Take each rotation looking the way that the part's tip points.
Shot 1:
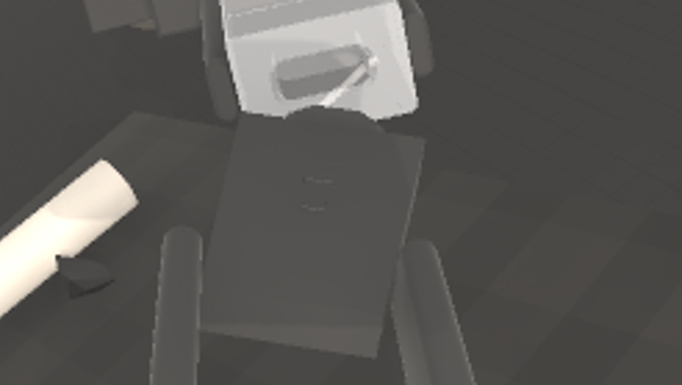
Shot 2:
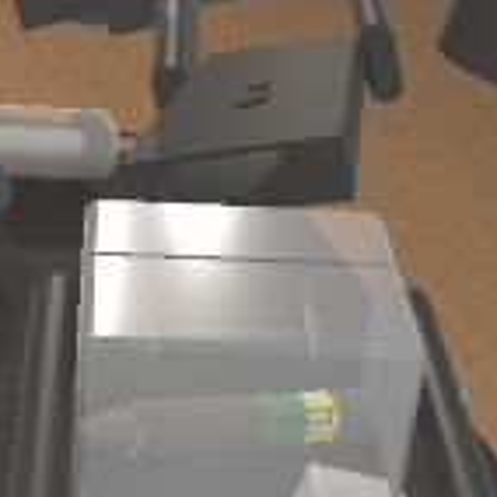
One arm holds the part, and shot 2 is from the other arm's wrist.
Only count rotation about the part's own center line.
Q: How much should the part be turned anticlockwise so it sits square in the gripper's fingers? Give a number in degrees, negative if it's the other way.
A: 0
